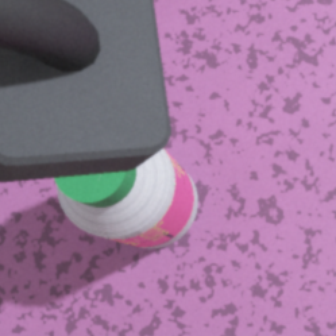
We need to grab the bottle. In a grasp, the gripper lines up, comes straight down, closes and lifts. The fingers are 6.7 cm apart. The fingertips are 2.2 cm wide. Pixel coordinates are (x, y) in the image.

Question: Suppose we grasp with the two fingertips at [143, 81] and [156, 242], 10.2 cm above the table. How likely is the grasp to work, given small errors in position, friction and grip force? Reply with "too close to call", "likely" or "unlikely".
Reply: too close to call
